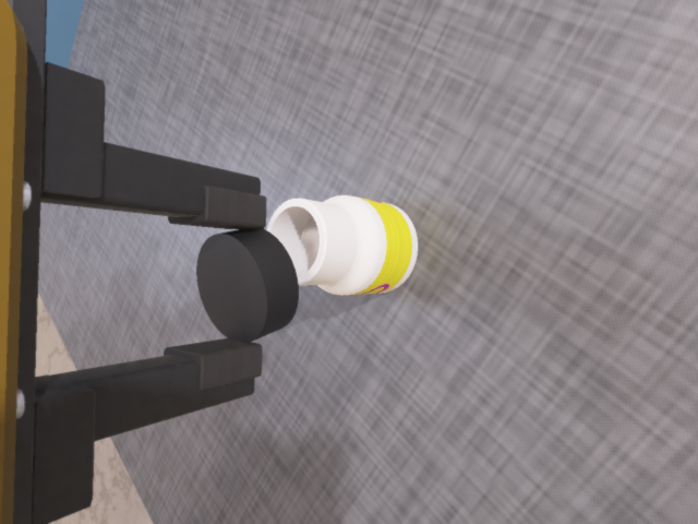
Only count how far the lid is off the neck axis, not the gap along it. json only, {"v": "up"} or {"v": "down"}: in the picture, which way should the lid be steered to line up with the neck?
{"v": "up"}

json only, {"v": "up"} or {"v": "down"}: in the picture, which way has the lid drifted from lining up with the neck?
{"v": "down"}

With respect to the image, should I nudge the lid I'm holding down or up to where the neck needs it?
up

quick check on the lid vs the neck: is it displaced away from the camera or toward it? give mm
toward the camera, 0.9 mm

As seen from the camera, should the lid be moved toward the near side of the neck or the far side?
far

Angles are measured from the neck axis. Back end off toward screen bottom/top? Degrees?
Toward screen bottom, 13.3°
